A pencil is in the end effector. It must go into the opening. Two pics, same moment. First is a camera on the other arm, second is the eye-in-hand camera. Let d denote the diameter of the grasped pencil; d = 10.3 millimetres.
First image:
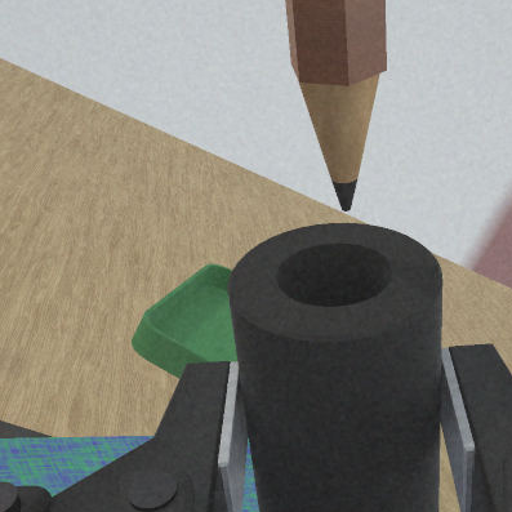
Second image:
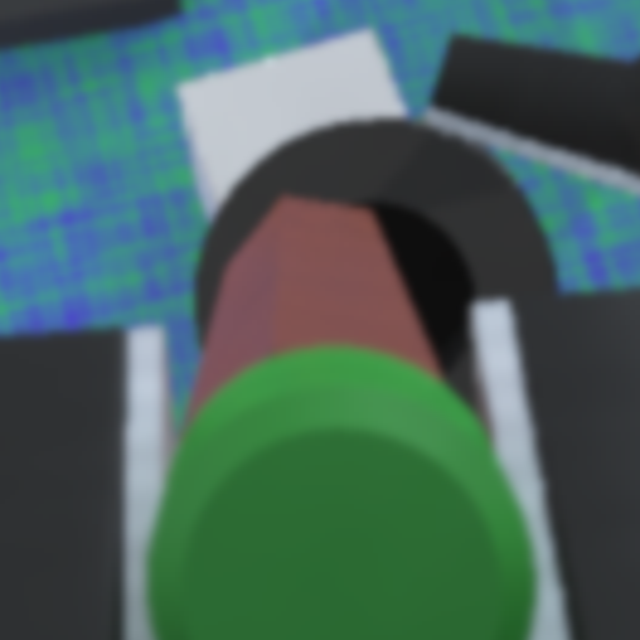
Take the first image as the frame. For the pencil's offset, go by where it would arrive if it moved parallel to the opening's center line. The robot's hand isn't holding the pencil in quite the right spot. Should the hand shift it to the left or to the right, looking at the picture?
It should shift it to the left.
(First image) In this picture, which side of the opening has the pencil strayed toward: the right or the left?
It has strayed toward the right.
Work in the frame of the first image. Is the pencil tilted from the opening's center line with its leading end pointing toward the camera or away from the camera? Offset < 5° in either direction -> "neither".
neither
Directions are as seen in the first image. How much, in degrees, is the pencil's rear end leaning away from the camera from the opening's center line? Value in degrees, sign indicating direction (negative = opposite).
-4
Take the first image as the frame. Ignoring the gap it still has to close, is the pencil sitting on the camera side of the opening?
No
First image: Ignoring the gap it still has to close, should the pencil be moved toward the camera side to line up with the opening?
Yes
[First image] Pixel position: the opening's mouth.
(334, 273)
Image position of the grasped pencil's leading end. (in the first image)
(346, 208)
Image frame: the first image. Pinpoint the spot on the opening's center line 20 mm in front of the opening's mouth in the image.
(323, 103)
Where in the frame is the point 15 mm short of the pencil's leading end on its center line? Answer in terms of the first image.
(339, 85)
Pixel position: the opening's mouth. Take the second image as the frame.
(375, 302)
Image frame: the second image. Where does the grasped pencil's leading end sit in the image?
(313, 257)
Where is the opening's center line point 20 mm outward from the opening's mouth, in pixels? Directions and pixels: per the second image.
(363, 324)
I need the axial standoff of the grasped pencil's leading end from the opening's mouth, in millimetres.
5.6
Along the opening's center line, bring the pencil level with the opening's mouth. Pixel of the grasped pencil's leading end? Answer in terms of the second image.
(318, 253)
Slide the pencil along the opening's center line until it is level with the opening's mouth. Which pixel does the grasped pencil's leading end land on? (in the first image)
(348, 251)
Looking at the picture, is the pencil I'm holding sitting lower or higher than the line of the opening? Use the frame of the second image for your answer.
higher
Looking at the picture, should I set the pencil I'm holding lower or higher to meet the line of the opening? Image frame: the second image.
lower
